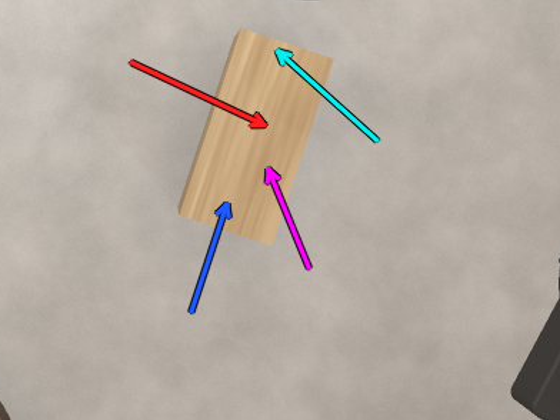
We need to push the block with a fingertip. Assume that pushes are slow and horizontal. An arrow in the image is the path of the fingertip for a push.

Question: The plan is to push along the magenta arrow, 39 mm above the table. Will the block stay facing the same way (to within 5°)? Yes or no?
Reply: No
